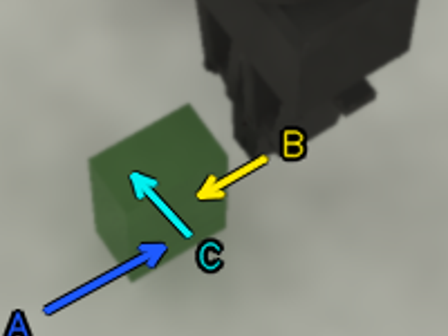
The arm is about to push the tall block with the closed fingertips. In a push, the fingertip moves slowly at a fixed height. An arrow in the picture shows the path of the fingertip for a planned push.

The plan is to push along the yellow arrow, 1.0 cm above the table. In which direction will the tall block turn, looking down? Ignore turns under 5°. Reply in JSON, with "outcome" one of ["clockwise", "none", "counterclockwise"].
{"outcome": "none"}
